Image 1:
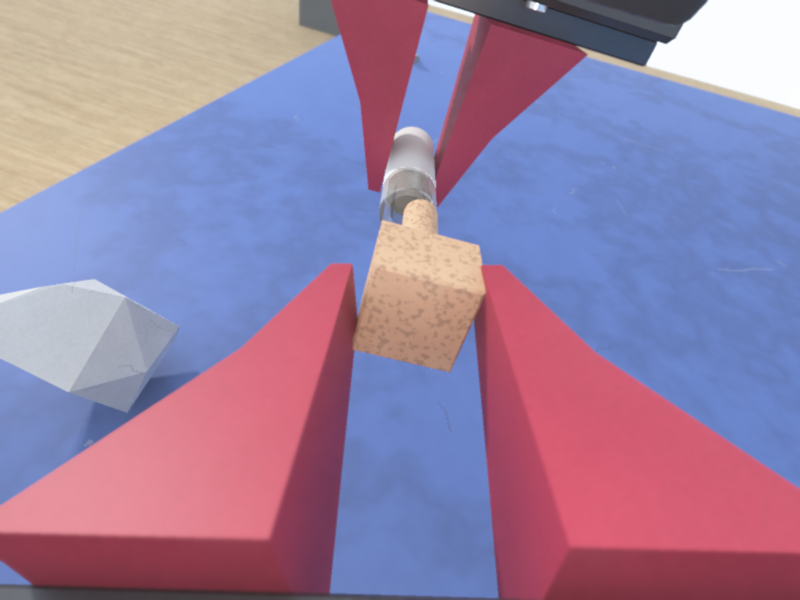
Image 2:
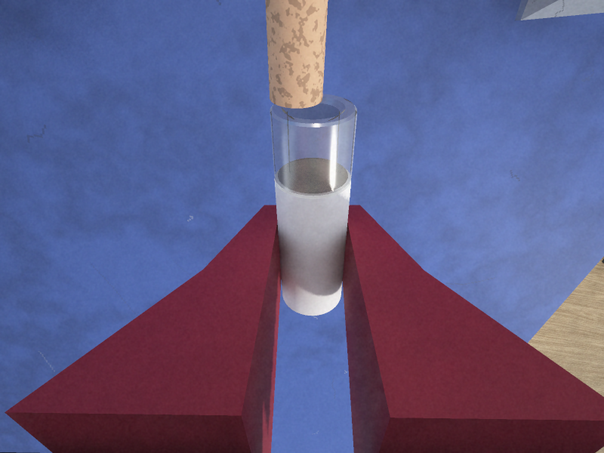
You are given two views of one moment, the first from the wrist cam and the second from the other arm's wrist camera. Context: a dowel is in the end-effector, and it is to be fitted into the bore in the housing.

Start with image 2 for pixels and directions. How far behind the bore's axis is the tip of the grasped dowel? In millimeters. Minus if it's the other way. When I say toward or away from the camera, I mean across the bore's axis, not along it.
-1.8
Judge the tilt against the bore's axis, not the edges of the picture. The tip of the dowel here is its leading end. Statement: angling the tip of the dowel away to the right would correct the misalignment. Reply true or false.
true
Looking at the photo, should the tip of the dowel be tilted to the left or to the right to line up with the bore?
To the right.
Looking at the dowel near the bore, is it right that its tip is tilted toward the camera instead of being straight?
No
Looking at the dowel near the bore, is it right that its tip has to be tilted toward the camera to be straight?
Yes
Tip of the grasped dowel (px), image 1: (420, 215)
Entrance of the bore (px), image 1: (407, 215)
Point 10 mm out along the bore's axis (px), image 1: (406, 235)
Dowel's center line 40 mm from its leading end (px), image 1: (415, 312)
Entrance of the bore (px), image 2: (313, 107)
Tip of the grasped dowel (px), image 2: (296, 97)
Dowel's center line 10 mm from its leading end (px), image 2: (296, 26)
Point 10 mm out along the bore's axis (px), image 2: (314, 40)
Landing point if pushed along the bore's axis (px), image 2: (296, 111)
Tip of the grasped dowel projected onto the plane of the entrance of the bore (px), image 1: (420, 211)
